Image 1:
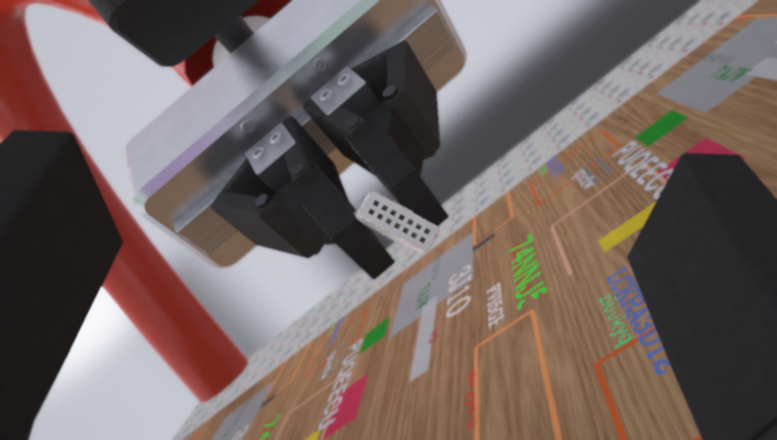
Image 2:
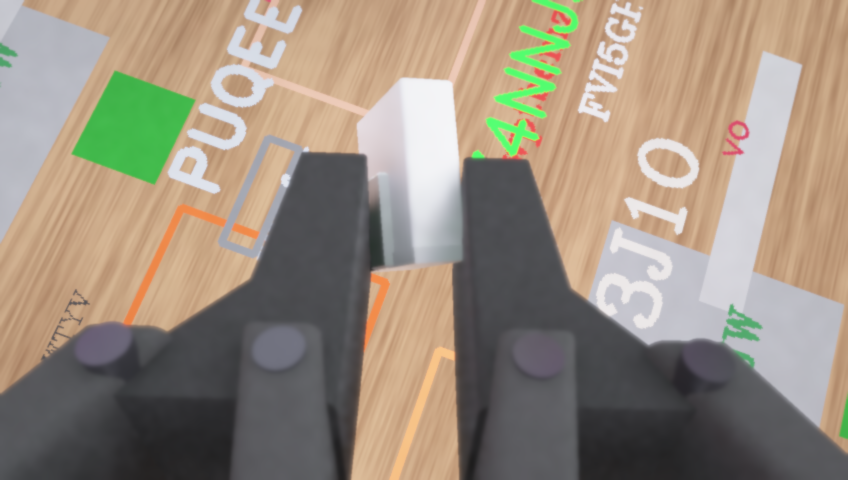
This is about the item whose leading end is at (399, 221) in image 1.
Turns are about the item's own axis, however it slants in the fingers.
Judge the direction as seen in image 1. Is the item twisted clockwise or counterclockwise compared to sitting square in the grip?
counterclockwise
